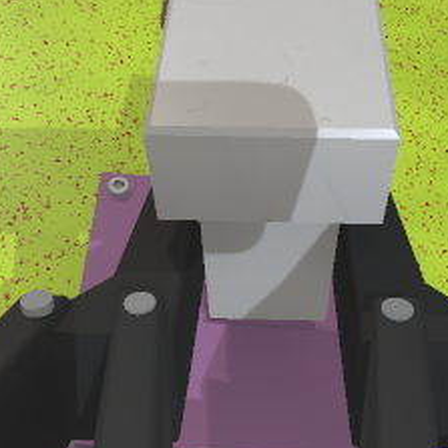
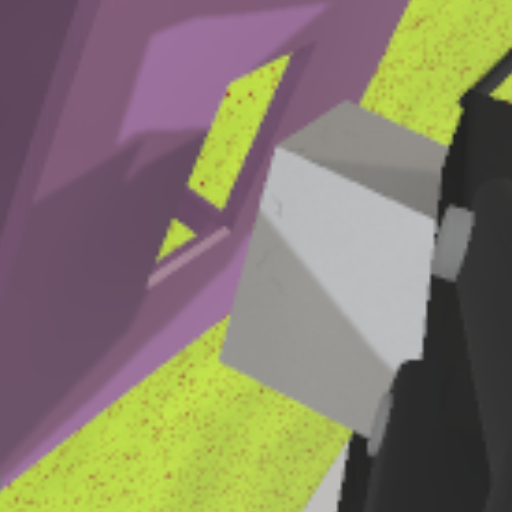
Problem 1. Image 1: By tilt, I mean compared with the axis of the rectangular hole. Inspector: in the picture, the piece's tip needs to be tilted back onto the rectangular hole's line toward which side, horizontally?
Left

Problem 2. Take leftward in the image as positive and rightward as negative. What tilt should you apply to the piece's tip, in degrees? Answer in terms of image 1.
9°

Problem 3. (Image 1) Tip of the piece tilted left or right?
Right

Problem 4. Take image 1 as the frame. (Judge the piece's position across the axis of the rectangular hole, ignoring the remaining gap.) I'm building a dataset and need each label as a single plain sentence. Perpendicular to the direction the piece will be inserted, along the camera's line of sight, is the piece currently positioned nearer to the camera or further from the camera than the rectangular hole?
It is positioned nearer to the camera.
